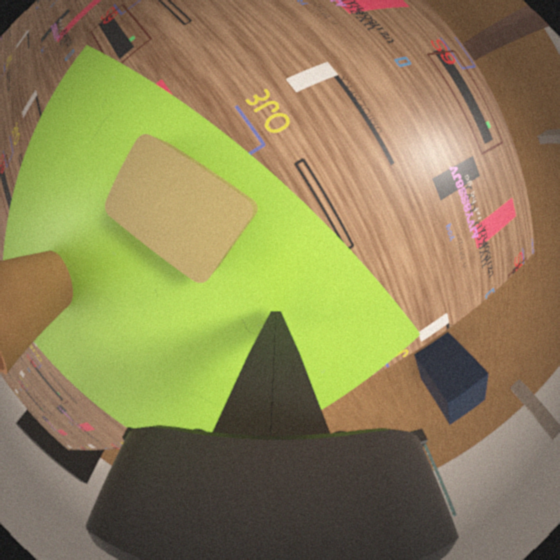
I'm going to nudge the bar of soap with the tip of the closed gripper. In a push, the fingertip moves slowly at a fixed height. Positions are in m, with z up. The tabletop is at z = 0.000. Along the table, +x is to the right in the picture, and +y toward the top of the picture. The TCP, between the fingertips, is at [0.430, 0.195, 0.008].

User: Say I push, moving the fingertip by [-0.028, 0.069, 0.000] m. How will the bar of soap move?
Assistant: It slides, and turns counterclockwise by about 25° (seen from above).

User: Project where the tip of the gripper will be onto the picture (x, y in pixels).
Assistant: [223, 204]

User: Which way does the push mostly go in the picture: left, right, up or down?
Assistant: up
